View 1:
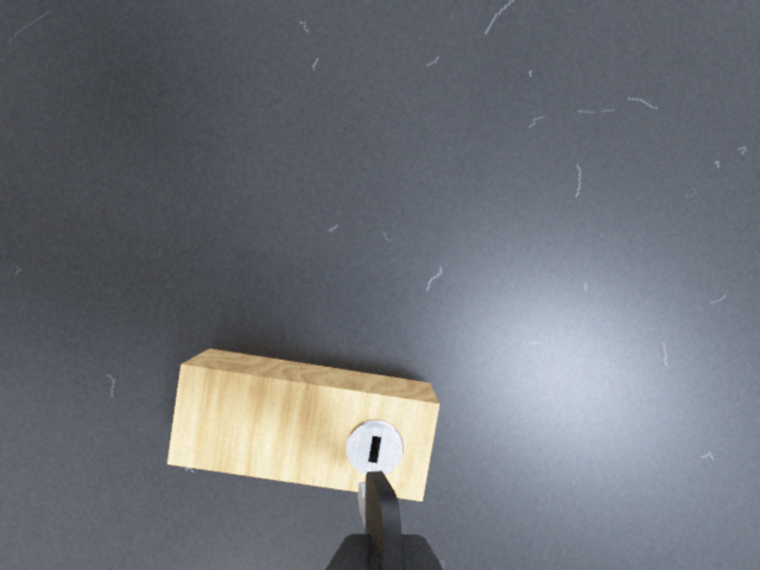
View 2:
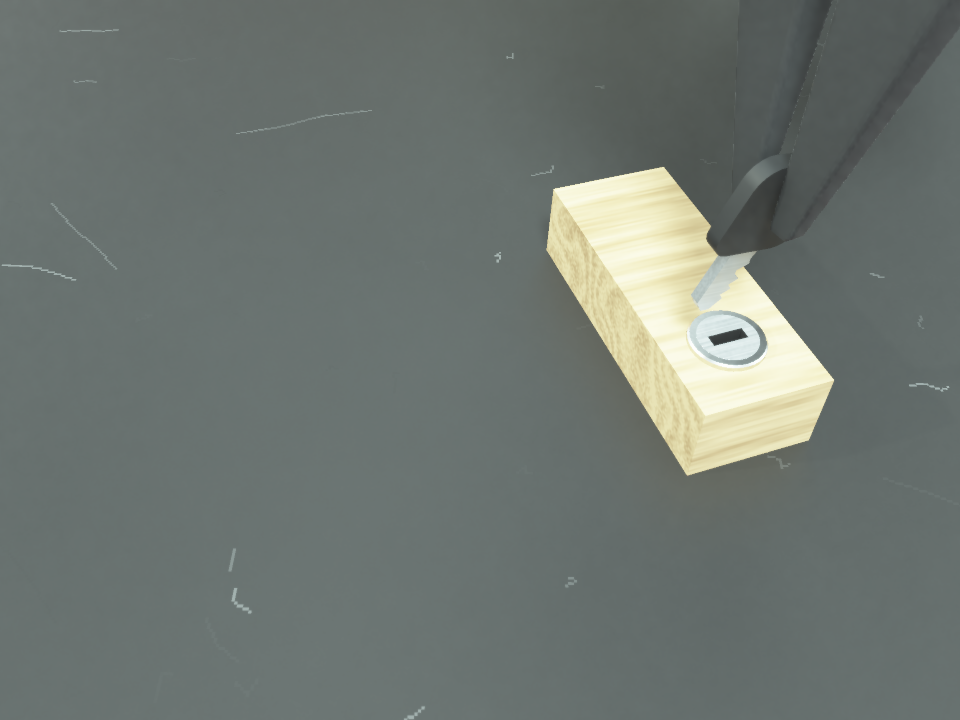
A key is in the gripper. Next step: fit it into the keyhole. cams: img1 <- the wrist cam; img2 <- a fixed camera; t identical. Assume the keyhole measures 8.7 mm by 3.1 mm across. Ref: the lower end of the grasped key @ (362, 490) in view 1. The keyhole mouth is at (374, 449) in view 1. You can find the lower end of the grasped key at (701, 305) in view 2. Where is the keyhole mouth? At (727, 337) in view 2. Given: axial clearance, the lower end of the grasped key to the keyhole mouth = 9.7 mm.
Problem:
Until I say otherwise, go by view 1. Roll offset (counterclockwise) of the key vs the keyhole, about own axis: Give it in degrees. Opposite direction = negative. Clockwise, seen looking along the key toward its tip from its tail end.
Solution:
9

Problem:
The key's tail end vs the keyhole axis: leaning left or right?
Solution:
Right

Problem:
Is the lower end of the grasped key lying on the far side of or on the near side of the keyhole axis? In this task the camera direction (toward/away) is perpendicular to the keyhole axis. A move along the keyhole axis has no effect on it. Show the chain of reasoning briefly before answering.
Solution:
View 1: tip at (362, 490), keyhole at (374, 449)
View 2: tip at (701, 305), keyhole at (727, 337)
Let g be the gap along the axis, d the offset away from view 1's camera, and s the offset to the right in view 1
s ≈ -3.4 mm
In view 1 it looks 10.7 mm out along the axis: 0.45 g + 0.89 d + 0.03 s = 10.7
In view 2 it looks 4.9 mm out along the axis: 0.73 g - 0.51 d - 0.45 s = 4.9
Solving: g = 9.7 mm, d = 7.2 mm
=> Far side

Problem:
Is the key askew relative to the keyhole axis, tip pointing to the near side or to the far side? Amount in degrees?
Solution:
Far side, 14°

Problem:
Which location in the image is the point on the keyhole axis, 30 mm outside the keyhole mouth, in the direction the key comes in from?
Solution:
(374, 512)

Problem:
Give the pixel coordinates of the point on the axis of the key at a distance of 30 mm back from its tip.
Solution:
(381, 539)

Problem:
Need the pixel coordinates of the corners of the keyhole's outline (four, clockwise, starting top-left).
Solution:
(372, 435), (382, 436), (377, 463), (367, 462)

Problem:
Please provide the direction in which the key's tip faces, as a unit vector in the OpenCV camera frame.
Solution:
[-0.19, 0.16, 0.97]

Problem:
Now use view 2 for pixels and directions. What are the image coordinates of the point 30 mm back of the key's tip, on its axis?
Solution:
(773, 204)

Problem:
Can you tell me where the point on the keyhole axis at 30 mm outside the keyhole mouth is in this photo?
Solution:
(759, 232)

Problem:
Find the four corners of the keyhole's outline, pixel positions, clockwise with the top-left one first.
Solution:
(707, 336), (741, 328), (748, 337), (714, 346)

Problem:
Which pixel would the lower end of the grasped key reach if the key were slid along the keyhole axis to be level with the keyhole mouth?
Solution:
(692, 337)

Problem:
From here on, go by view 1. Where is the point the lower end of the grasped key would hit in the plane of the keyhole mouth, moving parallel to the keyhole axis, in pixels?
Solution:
(363, 471)
